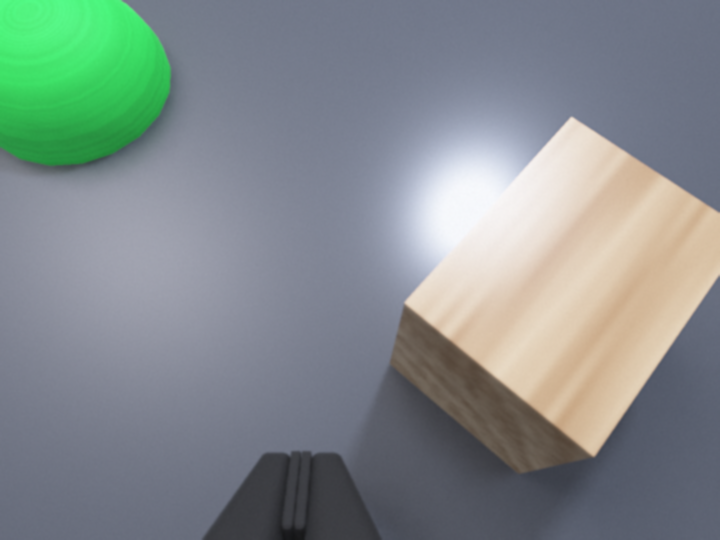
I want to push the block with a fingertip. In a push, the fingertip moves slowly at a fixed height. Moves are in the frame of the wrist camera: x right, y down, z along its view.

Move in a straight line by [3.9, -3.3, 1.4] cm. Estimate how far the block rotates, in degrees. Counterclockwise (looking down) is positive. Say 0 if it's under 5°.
-12

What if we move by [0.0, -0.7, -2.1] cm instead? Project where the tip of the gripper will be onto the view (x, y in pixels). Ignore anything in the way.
[290, 481]

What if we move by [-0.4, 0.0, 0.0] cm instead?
[285, 478]

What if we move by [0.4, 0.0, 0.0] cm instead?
[321, 478]
